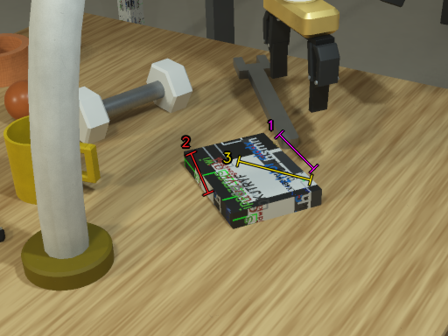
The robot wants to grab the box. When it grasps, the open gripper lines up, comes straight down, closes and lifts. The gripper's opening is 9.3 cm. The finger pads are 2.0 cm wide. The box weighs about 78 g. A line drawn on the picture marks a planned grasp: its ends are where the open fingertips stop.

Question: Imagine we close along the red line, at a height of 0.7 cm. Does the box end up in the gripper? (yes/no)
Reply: no
